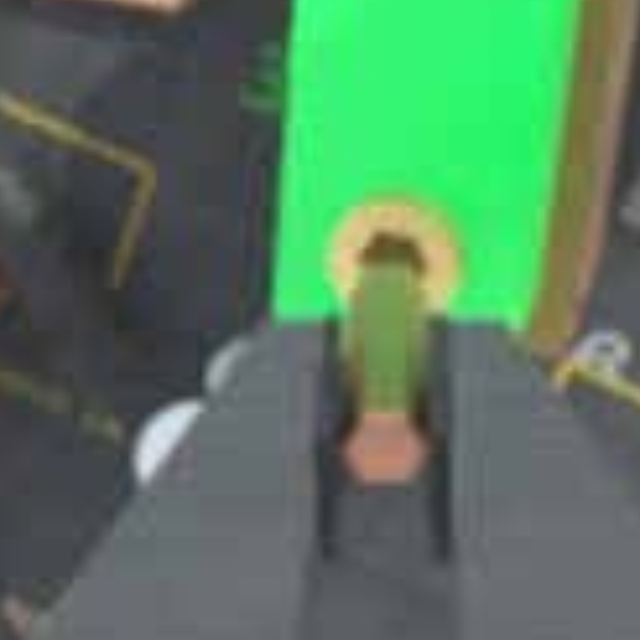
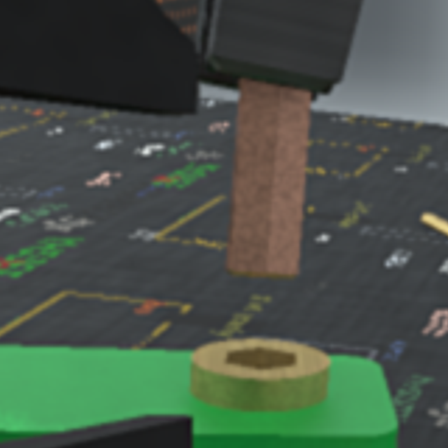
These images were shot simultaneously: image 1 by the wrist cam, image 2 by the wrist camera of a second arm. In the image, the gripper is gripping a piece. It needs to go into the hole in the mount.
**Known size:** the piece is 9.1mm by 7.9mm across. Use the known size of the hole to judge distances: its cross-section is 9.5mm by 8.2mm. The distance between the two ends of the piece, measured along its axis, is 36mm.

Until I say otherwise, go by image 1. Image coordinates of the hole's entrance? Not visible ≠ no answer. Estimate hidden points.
[392, 264]

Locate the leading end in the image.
[389, 292]

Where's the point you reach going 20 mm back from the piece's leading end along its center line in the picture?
[387, 373]

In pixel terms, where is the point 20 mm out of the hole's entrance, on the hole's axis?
[349, 329]

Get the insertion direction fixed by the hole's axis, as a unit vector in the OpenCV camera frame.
[0.23, -0.45, 0.86]

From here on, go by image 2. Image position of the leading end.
[261, 277]

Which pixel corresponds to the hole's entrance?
[261, 358]

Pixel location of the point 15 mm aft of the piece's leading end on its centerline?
[270, 152]

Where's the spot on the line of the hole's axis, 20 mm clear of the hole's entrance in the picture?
[272, 195]

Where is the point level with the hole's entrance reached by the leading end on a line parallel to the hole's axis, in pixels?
[255, 353]

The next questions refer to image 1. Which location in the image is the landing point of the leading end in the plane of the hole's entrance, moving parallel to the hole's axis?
[408, 262]

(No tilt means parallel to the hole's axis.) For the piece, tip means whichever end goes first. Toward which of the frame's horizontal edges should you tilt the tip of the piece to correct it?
Toward the bottom edge

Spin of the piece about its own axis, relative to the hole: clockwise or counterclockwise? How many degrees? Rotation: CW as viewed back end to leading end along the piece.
6° counterclockwise
